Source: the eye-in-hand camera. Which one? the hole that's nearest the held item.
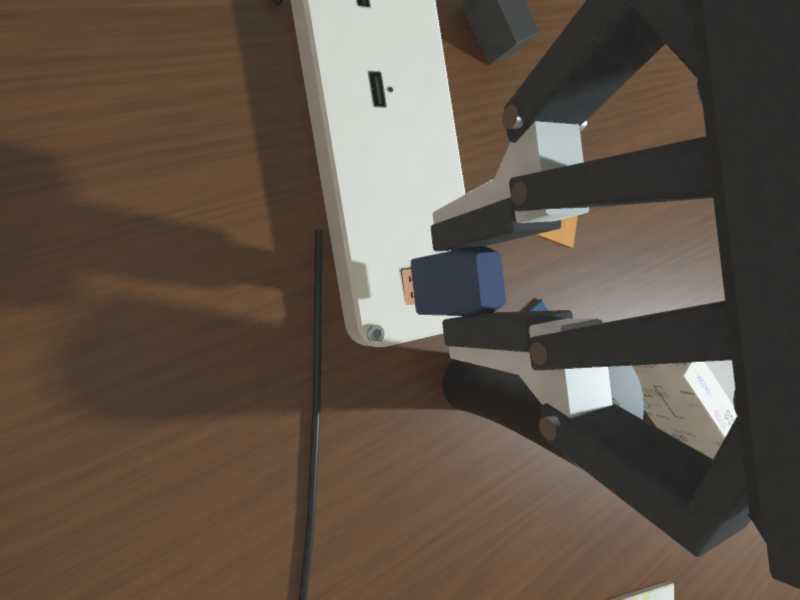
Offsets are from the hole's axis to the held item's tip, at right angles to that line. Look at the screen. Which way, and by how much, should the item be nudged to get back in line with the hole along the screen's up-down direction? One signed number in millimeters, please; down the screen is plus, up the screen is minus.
-0.7 mm
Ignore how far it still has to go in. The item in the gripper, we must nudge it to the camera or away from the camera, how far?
Away from the camera, 4.1 mm.
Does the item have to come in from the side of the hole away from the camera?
No
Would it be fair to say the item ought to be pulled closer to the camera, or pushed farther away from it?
pushed
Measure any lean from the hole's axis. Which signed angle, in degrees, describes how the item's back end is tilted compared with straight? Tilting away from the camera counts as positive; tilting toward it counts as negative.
-2°
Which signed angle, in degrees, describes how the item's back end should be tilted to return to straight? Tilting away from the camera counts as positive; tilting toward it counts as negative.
+2°
